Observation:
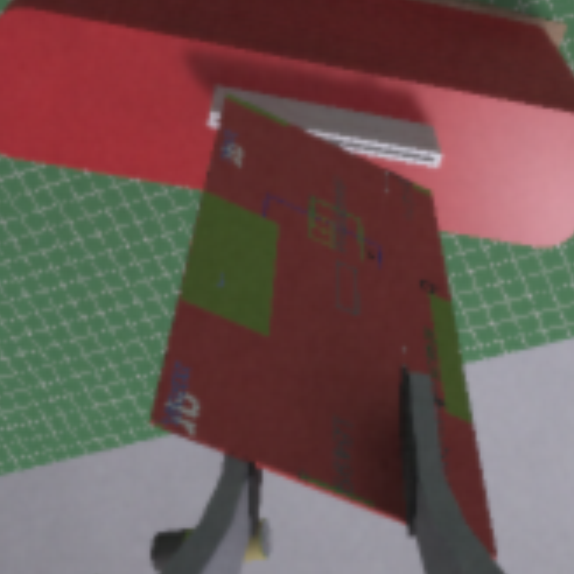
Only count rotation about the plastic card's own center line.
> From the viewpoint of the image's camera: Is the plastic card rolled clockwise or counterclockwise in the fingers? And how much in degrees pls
clockwise, 29.3°
